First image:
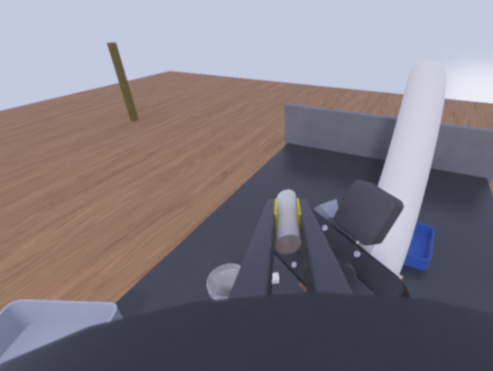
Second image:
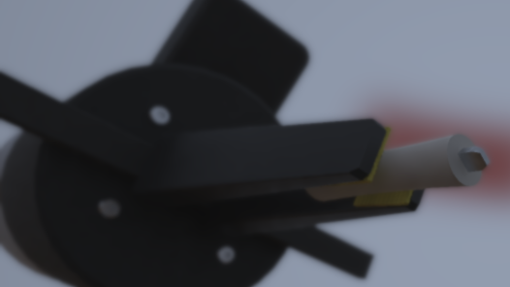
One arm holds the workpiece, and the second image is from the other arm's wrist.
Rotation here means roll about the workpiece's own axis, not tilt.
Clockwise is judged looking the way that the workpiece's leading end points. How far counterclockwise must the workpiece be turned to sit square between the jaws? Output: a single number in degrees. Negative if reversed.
-25.1
